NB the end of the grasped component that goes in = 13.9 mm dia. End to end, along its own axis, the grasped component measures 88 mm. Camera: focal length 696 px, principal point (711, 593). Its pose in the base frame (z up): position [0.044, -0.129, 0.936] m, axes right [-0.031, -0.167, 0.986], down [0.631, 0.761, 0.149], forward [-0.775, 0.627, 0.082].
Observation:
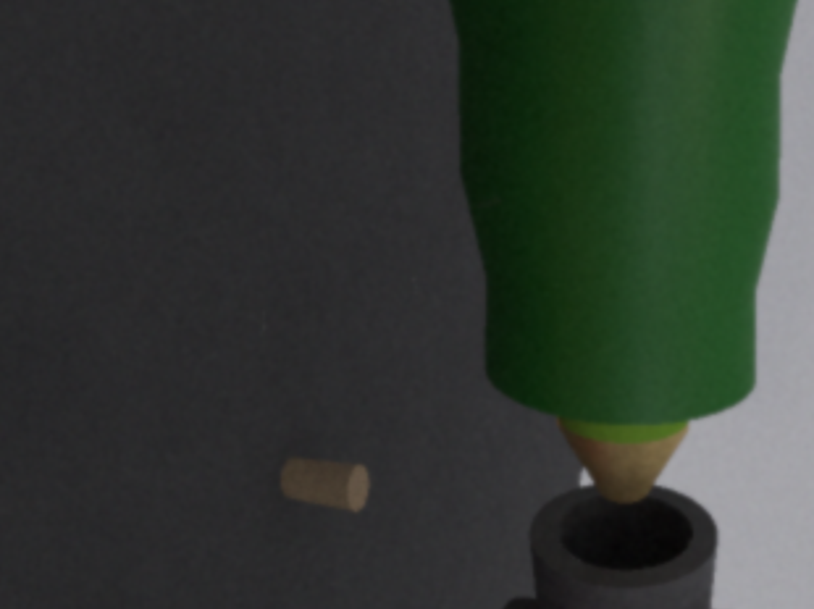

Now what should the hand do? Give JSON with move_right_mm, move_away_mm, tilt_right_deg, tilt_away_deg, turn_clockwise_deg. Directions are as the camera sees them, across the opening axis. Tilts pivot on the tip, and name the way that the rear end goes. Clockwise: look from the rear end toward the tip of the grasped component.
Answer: {"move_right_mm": 0.2, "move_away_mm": -0.4, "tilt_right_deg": 0, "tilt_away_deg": 0, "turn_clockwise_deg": 0}
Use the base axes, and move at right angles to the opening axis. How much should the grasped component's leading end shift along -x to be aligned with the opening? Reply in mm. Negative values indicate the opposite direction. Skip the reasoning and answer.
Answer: -0.4
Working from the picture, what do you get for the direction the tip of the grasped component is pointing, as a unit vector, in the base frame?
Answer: [0.00, 1.00, 0.09]
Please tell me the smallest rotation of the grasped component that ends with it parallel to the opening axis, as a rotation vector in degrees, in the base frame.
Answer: [0, 0, 0]
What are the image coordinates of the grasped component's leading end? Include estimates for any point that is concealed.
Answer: (623, 489)
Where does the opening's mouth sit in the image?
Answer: (625, 529)
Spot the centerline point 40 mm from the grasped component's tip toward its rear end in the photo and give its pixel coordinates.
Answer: (624, 43)
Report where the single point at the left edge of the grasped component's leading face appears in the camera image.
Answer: (598, 488)
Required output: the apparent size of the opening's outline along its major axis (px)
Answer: 131 px
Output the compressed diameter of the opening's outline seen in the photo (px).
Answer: 74 px
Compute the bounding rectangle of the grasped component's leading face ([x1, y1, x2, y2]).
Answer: [598, 477, 648, 502]
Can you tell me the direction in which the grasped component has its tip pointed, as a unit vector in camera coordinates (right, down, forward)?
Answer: [-0.08, 0.77, 0.63]
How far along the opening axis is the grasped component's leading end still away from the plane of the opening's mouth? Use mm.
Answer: 5.1 mm
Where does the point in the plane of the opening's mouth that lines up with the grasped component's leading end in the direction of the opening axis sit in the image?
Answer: (623, 527)
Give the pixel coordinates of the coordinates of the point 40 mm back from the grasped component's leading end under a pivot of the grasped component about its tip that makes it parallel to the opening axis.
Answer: (624, 43)
